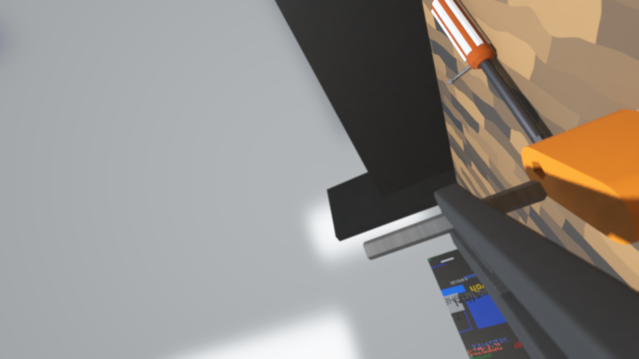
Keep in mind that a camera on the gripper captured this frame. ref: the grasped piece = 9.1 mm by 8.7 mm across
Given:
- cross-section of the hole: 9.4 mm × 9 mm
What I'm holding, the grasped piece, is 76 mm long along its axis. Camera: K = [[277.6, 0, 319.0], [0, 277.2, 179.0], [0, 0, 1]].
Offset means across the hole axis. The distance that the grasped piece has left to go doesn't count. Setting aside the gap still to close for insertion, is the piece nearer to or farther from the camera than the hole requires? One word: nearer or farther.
nearer
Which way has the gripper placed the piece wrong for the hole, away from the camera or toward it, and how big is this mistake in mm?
Toward the camera, 12 mm.
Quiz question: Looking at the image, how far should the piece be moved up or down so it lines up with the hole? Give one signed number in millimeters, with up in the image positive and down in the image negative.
+8 mm
